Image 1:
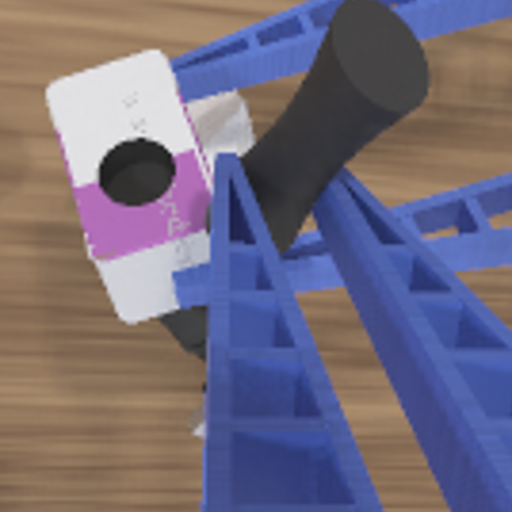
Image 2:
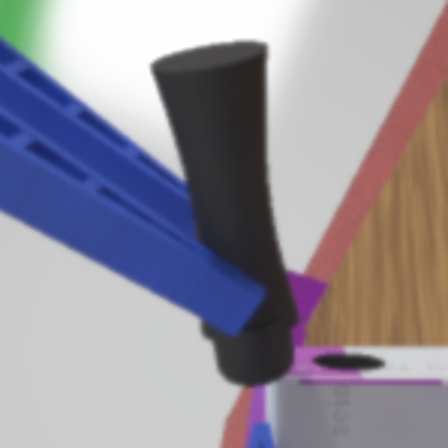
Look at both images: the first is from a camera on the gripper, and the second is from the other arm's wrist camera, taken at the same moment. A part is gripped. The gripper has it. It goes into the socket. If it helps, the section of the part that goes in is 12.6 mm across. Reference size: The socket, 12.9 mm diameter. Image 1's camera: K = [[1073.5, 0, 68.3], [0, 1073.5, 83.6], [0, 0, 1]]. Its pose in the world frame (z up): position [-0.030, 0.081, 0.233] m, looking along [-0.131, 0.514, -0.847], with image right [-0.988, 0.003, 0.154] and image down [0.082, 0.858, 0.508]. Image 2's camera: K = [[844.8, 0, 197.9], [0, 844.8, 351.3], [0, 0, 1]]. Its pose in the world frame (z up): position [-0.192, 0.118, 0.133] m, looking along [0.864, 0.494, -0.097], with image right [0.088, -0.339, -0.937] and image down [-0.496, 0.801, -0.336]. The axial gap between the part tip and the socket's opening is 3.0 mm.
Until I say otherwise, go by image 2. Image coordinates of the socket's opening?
[348, 361]
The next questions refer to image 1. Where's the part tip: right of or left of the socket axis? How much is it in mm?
14.1 mm right
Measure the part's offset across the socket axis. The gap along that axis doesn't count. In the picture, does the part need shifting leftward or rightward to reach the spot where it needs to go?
It needs shifting leftward.
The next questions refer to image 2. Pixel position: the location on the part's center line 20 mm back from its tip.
[239, 254]
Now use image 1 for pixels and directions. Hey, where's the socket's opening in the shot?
[136, 171]
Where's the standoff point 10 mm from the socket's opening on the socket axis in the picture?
[125, 139]
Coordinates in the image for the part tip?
[243, 226]
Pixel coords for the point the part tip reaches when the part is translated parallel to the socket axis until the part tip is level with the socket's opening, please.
[245, 235]
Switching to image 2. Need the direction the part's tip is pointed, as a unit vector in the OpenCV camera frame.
[0.16, 0.81, 0.57]
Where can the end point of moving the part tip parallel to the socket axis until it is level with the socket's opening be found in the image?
[255, 382]
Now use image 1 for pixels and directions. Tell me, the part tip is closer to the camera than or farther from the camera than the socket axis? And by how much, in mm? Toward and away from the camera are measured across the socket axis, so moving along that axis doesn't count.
16.0 mm closer
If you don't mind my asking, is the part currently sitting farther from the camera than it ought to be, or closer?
closer
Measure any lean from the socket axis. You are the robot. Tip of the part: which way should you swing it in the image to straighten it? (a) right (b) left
a
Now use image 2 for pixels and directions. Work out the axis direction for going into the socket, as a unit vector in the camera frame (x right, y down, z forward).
[0.00, 0.97, 0.24]
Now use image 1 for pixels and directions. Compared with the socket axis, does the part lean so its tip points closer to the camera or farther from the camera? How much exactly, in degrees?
8° farther
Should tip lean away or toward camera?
toward
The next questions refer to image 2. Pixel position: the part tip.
[256, 364]
